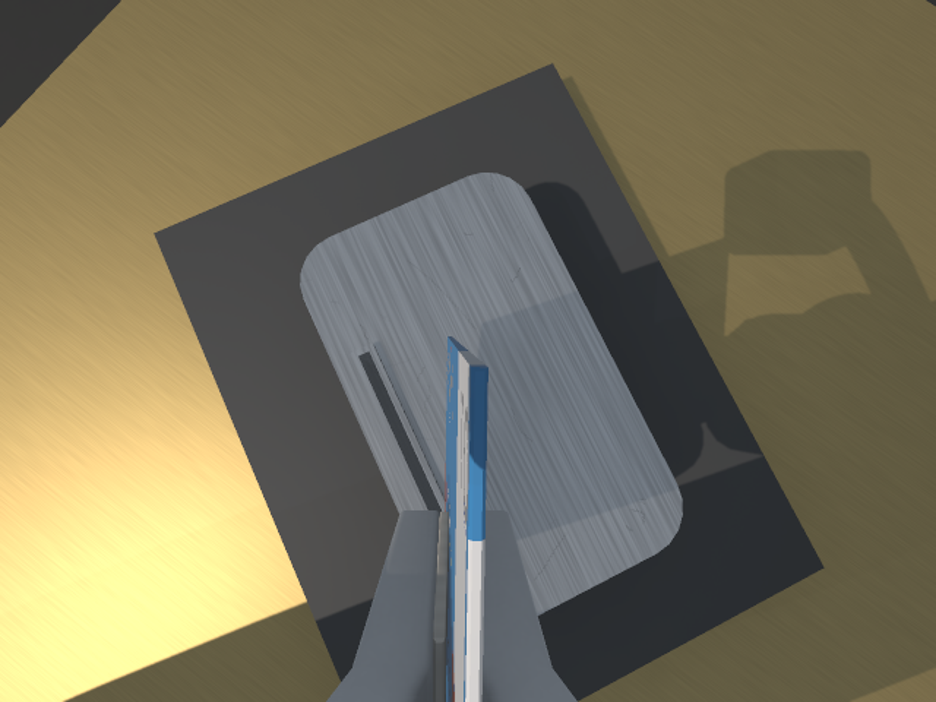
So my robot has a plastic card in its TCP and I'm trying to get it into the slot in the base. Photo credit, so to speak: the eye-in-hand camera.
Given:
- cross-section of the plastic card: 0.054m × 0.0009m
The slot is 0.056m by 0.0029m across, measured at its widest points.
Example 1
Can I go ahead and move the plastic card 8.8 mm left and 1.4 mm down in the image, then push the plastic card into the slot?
No. Tilt the plastic card's back end 10° up in the image, pivoting on its tip. Roll it 26° counterclockwise, as seen from its back end. Then make that move, and push it straight in.
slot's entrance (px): [411, 458]
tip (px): [447, 454]
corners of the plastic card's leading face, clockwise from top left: [447, 342], [451, 342], [448, 564], [444, 564]
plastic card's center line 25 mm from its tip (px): [449, 490]
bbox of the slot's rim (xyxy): [358, 351, 467, 571]
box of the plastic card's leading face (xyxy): [444, 342, 451, 564]
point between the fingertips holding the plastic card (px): [454, 541]
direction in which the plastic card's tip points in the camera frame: [-0.06, -0.05, 1.00]
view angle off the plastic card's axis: 15°
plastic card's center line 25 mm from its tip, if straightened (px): [445, 465]
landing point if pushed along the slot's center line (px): [448, 452]
